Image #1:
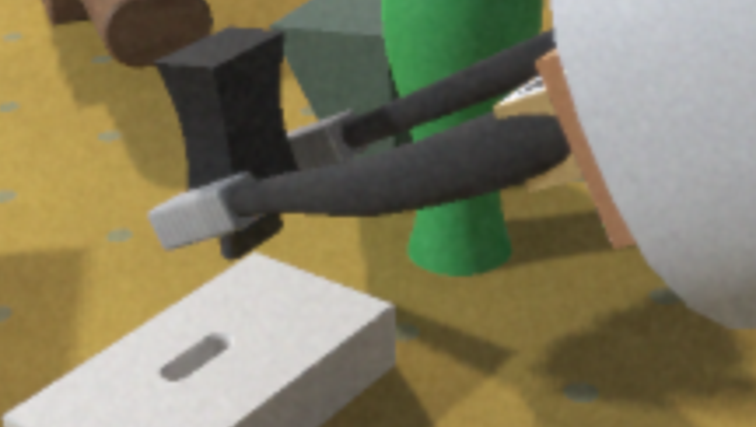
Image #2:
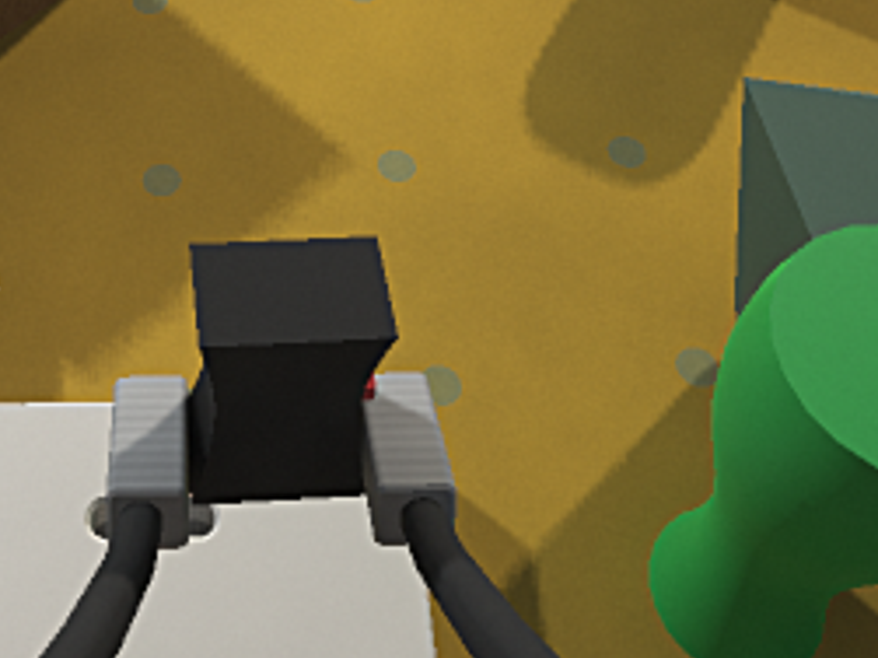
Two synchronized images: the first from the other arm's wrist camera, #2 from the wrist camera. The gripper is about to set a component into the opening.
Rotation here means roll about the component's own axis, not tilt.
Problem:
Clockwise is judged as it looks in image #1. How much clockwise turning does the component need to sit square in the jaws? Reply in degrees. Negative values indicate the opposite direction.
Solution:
4
